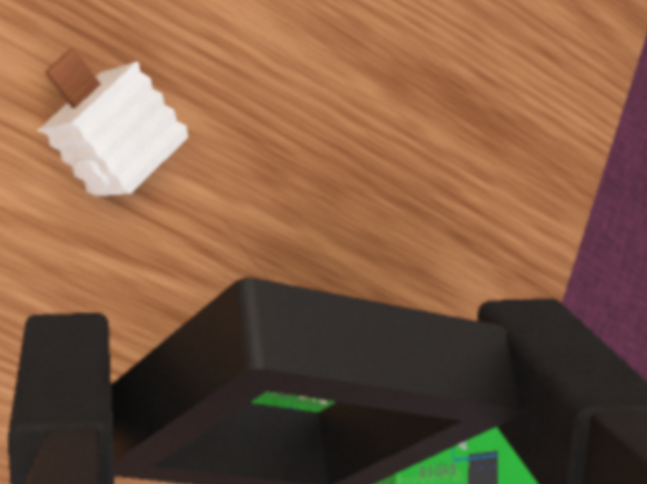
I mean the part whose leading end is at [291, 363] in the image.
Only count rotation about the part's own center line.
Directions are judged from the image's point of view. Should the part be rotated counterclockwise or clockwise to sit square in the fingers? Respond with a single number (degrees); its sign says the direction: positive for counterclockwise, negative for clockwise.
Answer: 26.2

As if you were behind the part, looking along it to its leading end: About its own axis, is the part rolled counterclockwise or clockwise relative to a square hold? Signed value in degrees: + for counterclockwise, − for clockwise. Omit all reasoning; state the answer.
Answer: -26.2

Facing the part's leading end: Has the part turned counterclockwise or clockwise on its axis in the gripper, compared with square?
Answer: counterclockwise
